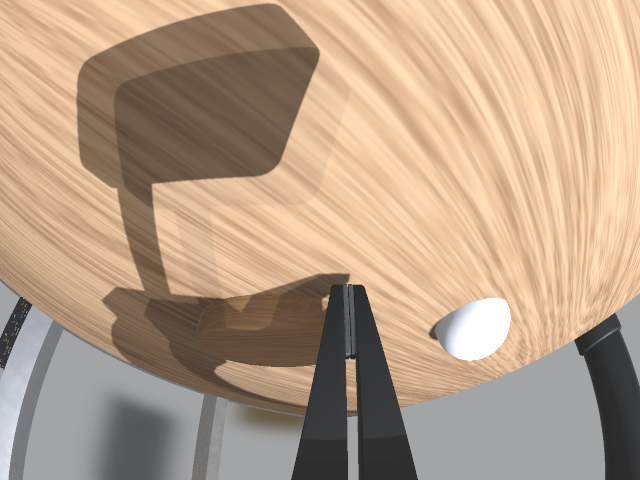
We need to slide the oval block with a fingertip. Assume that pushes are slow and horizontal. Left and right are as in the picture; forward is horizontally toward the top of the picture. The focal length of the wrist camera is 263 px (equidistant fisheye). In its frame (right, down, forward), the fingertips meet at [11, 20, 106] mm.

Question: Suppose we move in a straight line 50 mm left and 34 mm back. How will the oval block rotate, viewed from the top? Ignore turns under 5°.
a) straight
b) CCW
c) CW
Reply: b

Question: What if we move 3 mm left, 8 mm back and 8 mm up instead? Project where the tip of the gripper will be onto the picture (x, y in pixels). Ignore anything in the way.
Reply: [340, 313]

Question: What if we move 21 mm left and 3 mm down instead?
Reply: [296, 280]
